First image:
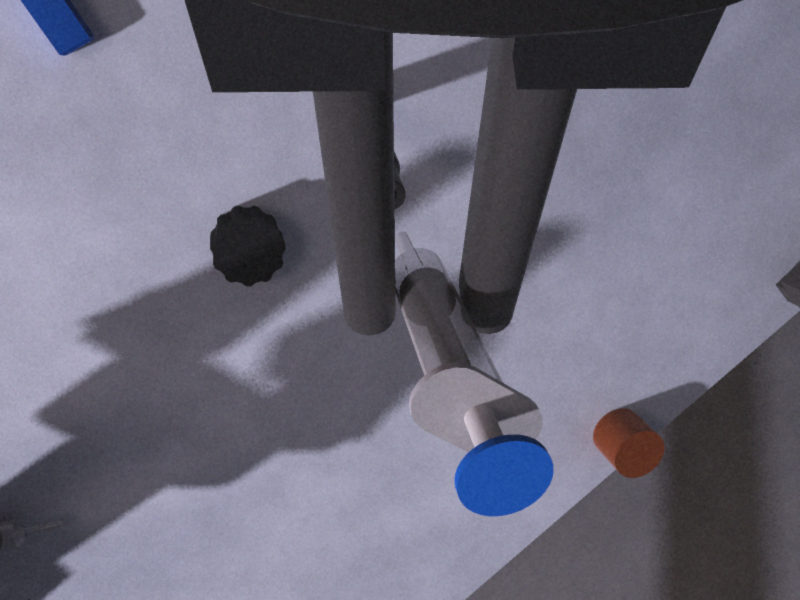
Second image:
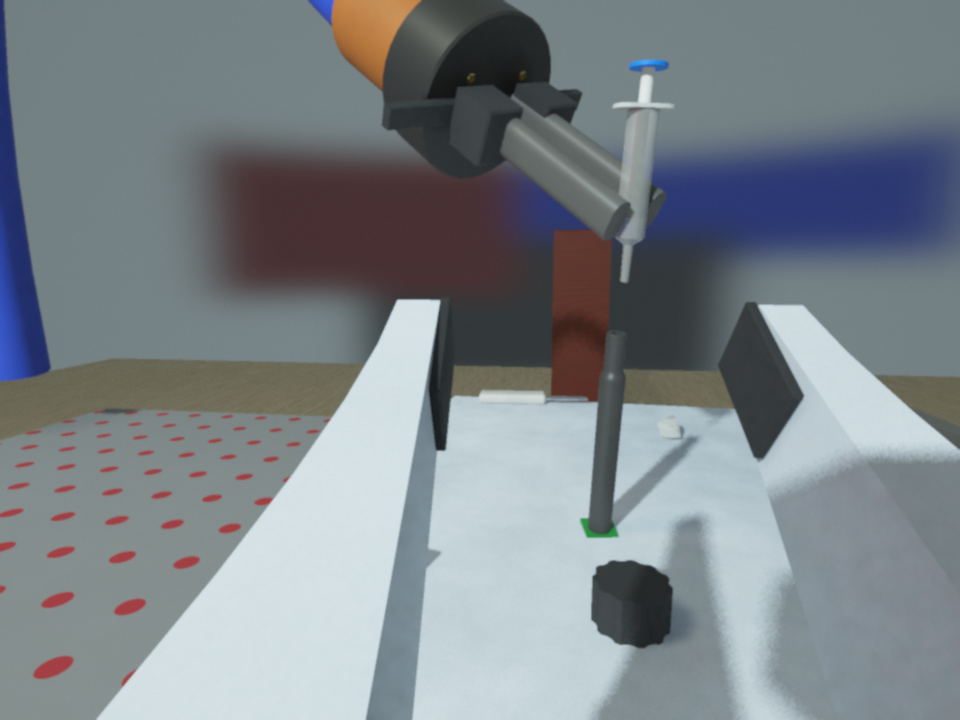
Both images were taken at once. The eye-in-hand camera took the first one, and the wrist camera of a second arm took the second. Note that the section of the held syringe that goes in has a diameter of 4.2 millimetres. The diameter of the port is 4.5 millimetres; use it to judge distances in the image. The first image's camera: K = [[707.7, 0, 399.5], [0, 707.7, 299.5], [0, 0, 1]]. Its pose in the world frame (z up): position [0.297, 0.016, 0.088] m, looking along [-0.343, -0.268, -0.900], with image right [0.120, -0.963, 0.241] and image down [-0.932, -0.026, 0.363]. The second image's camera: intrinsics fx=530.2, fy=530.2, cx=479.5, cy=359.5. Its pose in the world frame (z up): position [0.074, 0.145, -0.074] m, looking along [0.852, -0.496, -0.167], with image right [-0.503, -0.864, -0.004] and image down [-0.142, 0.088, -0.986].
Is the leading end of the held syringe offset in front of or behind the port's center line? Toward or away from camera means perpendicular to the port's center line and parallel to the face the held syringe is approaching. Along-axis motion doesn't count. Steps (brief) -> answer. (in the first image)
The first image: tip at (401, 237), port at (389, 195)
The second image: tip at (624, 281), port at (616, 333)
Let g be the gap along the axis, d the offset away from the first image's camera, and s the offset to the right in the first image
s ≈ -0.6 mm
In the first image it looks 10.9 mm out along the axis: 0.39 g + 0.92 d = 10.9
In the second image it looks 23.2 mm out along the axis: 0.96 g - 0.09 d + 0.26 s = 23.2
Solving: g = 24.5 mm, d = 1.5 mm
Final answer: behind
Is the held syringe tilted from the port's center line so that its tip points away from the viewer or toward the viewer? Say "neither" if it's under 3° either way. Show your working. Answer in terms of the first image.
Tip at (401, 237)
50 mm back along its center line: (447, 344)
If it were straight, that would be at (438, 345)
The difference has a component of 2.5 px away from the viewer
At about 4.2 px/mm, that's 2.5 / 4.2 = 0.6 mm
Its back end leans asin(0.6 / 50) = 1° that way, so its tip points toward the viewer
Final answer: neither
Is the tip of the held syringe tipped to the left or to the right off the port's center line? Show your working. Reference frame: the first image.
Tip at (401, 237)
50 mm back along its center line: (447, 344)
If it were straight, that would be at (438, 345)
The difference has a component of 8.9 px to the right
At about 5.15 px/mm, that's 8.9 / 5.15 = 1.7 mm
Its back end leans asin(1.7 / 50) = 2° that way, so its tip points to the left
Final answer: left
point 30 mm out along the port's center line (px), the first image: (405, 240)
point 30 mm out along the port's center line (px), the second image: (622, 268)
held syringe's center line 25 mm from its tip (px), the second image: (630, 224)
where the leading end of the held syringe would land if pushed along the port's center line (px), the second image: (619, 333)
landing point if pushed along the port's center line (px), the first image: (389, 201)
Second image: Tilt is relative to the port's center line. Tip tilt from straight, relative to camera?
2° toward the camera.
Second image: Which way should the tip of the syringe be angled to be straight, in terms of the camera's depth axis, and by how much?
Away from the camera, 2°
